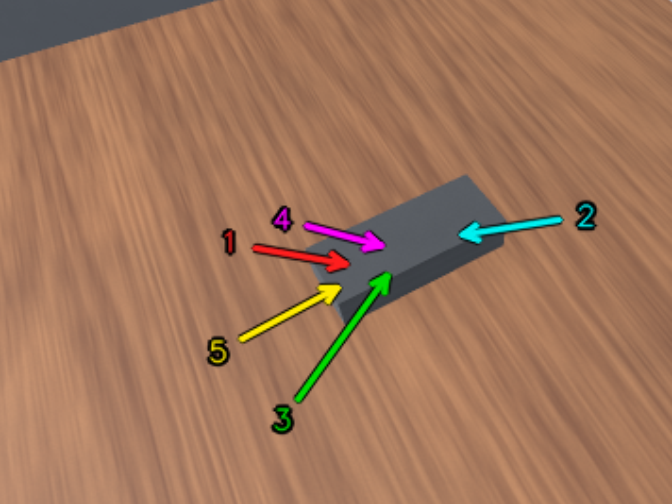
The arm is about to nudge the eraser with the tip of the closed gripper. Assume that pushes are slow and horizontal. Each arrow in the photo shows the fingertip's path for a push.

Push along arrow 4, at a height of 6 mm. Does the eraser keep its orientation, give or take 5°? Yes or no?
No
